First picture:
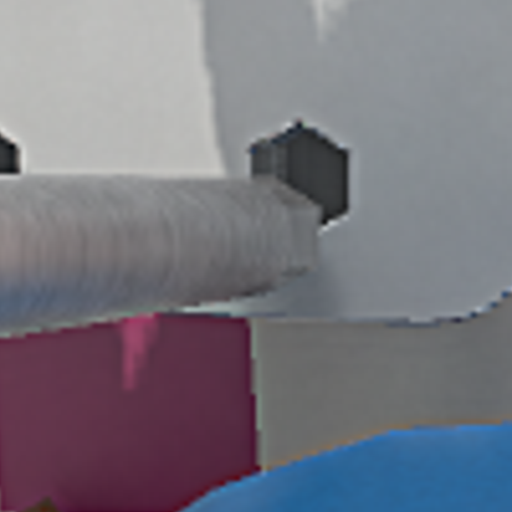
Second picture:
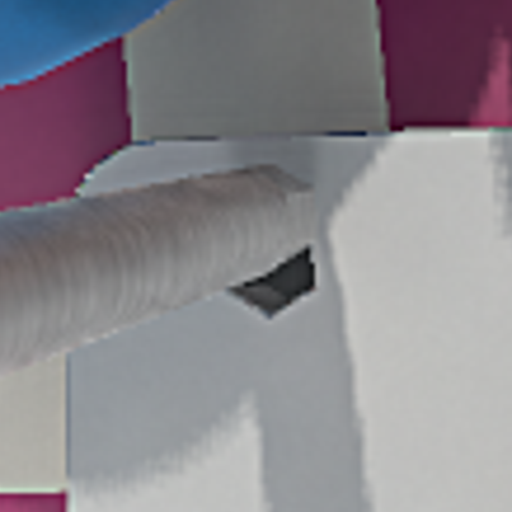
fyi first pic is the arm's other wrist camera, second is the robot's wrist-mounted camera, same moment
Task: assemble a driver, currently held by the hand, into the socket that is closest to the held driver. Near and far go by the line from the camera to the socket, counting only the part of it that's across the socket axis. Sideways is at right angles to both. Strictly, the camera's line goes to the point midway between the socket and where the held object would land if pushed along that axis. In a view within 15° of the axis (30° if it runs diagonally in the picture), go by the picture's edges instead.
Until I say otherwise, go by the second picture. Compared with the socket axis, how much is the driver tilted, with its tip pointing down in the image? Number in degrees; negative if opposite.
-5
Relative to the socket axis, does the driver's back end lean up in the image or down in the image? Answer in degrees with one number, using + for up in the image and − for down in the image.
-5
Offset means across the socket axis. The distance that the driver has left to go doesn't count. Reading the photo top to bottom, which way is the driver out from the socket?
Toward the top
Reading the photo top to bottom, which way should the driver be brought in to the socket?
Toward the bottom
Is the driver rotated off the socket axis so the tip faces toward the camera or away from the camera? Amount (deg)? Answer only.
Away, 2°
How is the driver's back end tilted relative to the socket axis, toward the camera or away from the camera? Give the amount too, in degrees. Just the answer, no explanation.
Toward, 2°
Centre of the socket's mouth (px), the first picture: (297, 181)
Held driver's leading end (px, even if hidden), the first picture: (274, 234)
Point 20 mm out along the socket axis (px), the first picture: (222, 206)
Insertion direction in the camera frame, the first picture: [0.41, -0.03, 0.91]
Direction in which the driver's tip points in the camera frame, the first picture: [0.43, 0.06, 0.90]
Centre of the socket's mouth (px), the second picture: (268, 261)
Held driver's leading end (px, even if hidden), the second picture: (273, 215)
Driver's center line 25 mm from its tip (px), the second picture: (181, 241)
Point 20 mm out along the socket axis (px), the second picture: (189, 264)
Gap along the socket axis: 2 mm
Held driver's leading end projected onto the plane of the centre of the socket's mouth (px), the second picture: (281, 215)
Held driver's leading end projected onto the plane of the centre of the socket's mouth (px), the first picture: (282, 231)
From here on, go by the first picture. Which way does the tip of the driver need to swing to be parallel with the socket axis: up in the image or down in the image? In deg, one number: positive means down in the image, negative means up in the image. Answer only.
-5
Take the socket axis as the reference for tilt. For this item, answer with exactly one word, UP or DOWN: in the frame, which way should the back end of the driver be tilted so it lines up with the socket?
DOWN
